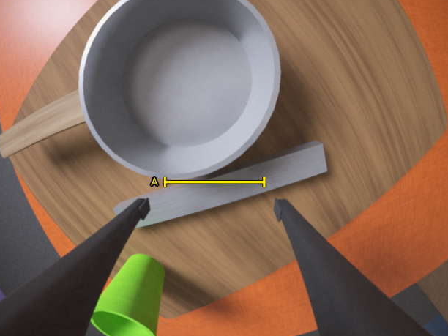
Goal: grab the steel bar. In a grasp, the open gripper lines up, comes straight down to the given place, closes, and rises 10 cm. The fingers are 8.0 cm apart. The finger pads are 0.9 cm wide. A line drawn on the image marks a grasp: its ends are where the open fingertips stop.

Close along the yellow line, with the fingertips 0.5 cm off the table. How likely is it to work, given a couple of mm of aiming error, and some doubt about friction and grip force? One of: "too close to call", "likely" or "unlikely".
unlikely
